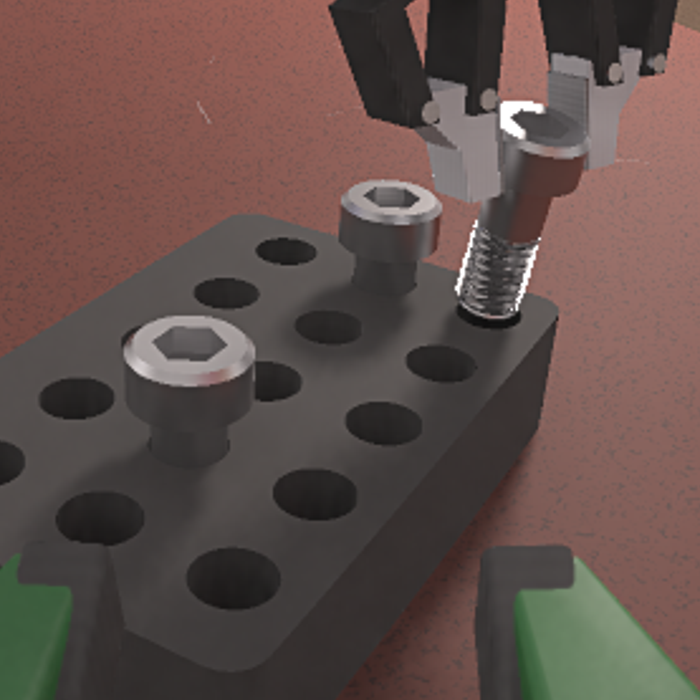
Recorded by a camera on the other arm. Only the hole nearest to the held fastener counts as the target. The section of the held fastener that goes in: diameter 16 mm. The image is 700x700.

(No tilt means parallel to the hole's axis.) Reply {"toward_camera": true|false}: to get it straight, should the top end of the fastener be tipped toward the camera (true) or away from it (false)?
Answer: {"toward_camera": false}

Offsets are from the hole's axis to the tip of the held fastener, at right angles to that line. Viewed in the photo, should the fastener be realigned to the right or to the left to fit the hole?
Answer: Right

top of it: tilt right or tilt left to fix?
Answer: left
